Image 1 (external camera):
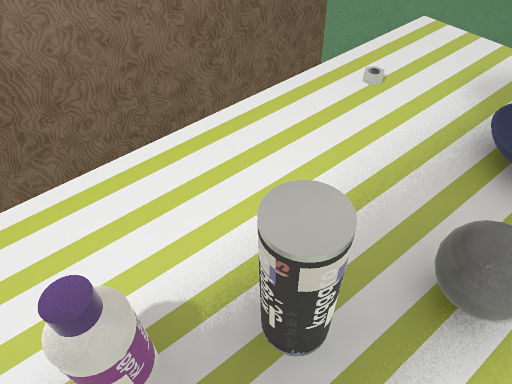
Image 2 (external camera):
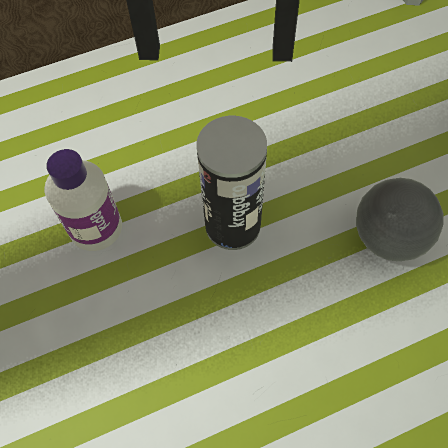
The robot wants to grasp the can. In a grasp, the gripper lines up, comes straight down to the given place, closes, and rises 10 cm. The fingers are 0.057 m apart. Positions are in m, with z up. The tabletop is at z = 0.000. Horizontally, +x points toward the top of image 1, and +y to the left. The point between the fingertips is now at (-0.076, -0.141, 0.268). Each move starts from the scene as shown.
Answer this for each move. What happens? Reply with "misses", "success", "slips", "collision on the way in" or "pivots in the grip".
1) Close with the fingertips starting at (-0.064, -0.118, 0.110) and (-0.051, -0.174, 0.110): slips
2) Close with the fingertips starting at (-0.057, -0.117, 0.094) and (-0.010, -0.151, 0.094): success
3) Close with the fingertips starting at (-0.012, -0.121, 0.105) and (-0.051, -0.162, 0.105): success
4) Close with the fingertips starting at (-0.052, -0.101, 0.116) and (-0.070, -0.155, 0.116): slips
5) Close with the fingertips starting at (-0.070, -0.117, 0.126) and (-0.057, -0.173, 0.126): slips
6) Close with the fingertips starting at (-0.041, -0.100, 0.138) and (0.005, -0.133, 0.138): misses
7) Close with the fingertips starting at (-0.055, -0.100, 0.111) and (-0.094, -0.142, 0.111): misses
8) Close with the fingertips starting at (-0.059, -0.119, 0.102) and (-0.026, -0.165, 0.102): success
